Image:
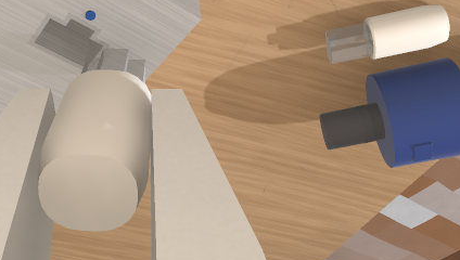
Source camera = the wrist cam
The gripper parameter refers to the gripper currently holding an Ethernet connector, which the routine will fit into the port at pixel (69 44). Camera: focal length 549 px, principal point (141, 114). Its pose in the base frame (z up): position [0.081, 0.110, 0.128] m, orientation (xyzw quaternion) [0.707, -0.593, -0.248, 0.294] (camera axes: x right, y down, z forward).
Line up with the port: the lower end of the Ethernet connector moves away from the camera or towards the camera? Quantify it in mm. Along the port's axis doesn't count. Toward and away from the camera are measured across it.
towards, 3.1 mm
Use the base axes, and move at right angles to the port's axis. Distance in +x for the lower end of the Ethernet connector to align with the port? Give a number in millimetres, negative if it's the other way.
+2.8
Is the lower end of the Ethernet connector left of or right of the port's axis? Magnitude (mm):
right, 10.0 mm
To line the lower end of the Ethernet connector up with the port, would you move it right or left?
left
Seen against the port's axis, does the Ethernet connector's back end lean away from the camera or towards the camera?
towards
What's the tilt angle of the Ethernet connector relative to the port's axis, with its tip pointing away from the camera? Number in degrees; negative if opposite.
+18
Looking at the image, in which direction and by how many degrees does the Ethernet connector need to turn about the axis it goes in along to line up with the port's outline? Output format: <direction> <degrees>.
clockwise 34
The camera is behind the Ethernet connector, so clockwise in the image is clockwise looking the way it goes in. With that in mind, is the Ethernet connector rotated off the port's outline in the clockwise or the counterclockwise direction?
It's rotated off in the counterclockwise direction.
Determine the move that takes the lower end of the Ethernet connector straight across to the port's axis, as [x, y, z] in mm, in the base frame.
[2.8, 10.1, 0.0]
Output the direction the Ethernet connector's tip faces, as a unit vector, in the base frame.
[-0.30, -0.10, -0.95]
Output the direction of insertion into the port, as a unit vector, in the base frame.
[0.00, 0.00, -1.00]
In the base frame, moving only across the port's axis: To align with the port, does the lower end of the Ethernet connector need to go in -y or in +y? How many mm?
+y, 10.1 mm
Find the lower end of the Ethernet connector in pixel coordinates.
(116, 73)
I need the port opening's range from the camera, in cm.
11.2 cm
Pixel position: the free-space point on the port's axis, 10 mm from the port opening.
(64, 77)
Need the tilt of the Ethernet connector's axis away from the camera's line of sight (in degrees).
23°
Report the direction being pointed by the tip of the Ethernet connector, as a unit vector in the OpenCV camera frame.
[0.05, -0.45, 0.89]
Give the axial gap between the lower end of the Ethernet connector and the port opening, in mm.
3.9 mm
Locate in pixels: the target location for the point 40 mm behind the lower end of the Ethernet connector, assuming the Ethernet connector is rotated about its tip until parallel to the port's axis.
(107, 250)
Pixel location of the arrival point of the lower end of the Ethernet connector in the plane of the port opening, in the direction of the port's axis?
(117, 61)
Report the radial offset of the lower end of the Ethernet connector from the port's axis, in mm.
10.4 mm
